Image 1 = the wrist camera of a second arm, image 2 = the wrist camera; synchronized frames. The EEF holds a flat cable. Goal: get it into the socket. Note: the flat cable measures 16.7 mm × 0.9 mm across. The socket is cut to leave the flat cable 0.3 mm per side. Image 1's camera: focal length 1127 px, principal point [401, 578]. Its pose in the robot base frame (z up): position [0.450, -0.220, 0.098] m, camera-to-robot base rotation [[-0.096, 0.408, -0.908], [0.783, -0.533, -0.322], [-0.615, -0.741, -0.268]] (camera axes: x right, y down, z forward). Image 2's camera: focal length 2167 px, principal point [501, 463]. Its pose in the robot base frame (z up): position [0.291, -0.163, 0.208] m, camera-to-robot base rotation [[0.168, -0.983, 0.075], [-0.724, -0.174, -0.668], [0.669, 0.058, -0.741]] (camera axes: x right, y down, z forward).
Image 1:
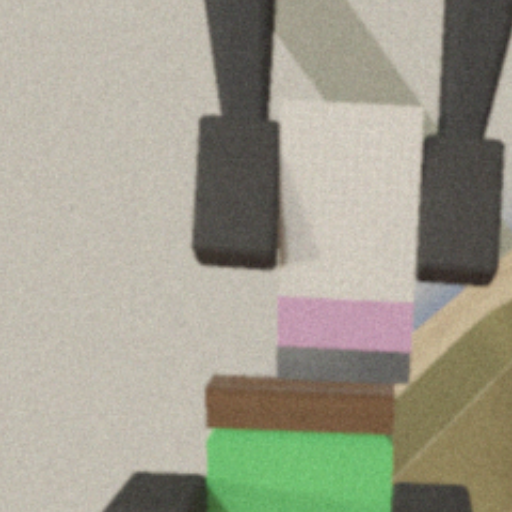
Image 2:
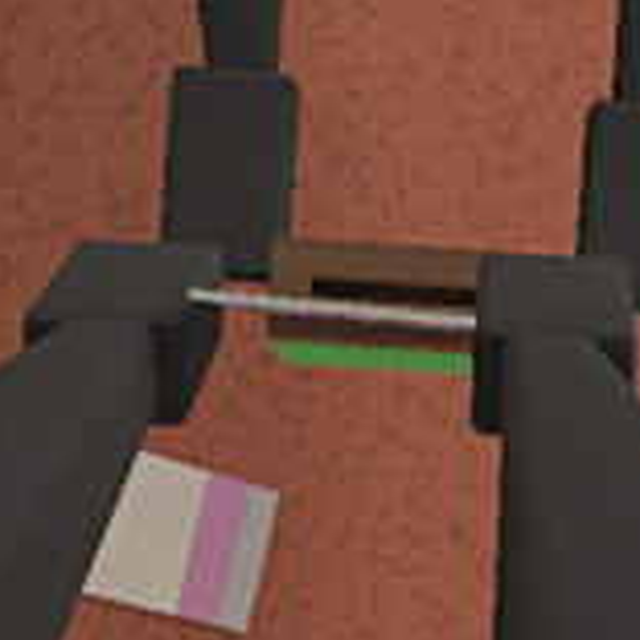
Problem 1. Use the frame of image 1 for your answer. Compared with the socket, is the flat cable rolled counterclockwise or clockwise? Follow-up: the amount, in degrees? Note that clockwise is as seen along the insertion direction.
Clockwise, 2 deg
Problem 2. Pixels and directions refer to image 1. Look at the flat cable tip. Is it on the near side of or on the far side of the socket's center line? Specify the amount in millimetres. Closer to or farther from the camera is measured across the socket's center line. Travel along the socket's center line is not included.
Far side, 1.5 mm
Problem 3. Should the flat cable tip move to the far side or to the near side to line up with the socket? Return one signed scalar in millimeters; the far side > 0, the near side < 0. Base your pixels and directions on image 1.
-1.5
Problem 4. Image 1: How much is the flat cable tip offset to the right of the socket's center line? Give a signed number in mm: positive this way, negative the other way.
5.1
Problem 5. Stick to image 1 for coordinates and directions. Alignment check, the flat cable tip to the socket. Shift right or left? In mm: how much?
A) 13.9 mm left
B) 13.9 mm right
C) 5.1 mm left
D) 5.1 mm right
C
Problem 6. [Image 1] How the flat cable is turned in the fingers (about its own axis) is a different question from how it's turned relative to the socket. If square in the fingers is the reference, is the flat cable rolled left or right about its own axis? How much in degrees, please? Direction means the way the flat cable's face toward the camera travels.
Left, 4 deg
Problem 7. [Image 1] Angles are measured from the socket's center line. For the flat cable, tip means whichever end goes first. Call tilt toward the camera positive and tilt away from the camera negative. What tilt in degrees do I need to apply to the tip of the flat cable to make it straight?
-6°
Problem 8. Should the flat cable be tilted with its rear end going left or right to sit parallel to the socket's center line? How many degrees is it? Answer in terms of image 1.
Left, 1 deg
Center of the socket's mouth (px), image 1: [302, 384]
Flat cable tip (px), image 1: [343, 380]
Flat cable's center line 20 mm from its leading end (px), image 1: [348, 213]
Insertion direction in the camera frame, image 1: [-0.04, 0.92, 0.39]
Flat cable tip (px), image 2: [357, 314]
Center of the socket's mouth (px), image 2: [427, 295]
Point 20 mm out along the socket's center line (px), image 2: [427, 256]
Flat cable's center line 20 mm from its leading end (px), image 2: [343, 310]
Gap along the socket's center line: 0.2 mm
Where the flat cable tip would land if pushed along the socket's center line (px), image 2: [357, 315]
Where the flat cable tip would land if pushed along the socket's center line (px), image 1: [343, 382]
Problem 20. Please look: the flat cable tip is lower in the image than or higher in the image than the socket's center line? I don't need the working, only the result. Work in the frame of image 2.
Lower
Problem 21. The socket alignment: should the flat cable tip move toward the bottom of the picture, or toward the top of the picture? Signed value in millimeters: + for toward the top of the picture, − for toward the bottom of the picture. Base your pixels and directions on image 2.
1.4
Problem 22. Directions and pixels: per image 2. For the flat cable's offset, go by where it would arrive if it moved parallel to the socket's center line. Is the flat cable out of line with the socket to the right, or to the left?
left
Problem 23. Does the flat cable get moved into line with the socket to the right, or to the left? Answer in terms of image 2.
right
